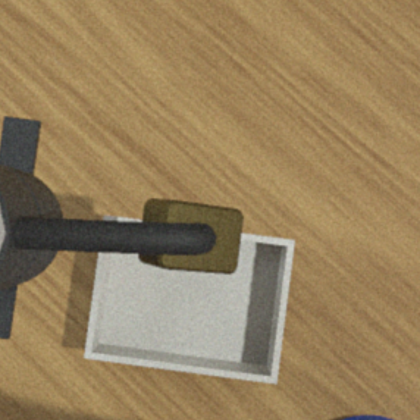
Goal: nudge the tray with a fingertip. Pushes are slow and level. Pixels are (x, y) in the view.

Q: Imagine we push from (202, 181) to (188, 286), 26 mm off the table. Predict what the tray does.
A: It slides along with almost no turn.
